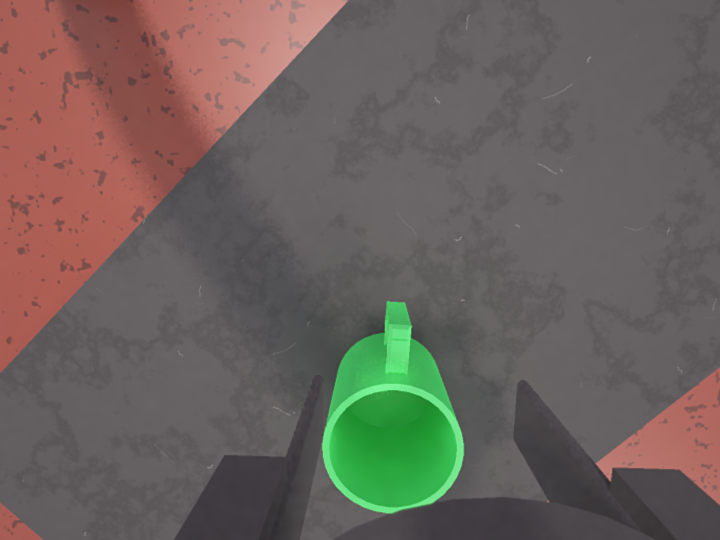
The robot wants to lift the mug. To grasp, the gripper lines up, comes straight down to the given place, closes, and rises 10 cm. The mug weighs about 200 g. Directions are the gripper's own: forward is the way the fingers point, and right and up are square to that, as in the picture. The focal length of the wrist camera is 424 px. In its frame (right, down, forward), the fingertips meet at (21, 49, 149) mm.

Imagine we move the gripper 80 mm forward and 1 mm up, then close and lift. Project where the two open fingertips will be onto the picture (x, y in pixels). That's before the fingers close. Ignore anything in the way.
(341, 334) and (466, 337)

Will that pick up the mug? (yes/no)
no
